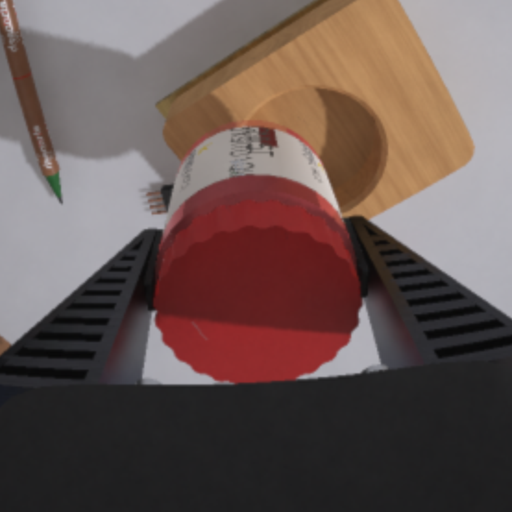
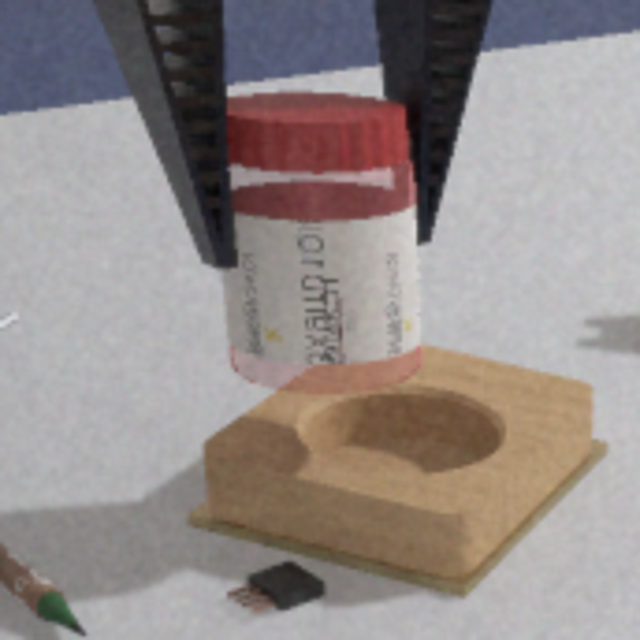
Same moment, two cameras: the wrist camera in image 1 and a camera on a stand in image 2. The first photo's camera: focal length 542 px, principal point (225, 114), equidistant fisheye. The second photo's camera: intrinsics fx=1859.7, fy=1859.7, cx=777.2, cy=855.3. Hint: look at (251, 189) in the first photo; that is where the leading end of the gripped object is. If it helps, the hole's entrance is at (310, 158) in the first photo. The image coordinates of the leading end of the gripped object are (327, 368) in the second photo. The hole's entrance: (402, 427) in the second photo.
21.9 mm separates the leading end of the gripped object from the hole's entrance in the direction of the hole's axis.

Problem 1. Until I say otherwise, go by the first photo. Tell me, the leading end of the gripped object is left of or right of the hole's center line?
Left
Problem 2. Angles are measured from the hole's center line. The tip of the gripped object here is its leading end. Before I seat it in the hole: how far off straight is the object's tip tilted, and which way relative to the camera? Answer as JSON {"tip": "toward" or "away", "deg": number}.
{"tip": "away", "deg": 7}
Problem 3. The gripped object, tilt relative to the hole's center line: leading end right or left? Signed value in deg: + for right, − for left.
-3
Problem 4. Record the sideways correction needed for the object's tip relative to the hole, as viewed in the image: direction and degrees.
Right, 3°
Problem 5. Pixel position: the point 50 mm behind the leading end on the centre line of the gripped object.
(256, 272)
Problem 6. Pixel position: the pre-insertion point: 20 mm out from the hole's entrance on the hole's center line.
(315, 186)
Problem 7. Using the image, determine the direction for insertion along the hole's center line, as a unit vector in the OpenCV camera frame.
[0.05, -0.43, 0.90]
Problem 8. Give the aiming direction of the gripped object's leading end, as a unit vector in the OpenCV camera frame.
[0.02, -0.31, 0.95]
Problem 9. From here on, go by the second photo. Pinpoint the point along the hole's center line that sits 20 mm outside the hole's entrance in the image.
(401, 361)
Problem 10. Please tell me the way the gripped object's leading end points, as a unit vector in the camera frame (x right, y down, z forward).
[-0.05, 0.86, 0.50]
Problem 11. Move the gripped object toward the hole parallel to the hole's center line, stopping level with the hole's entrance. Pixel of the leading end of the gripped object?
(331, 442)
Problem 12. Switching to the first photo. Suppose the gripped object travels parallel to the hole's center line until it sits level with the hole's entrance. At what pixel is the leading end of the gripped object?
(251, 157)
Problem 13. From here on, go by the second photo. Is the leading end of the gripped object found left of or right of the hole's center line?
Left
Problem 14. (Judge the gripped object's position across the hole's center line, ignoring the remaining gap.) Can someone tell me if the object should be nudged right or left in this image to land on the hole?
It should be nudged right.
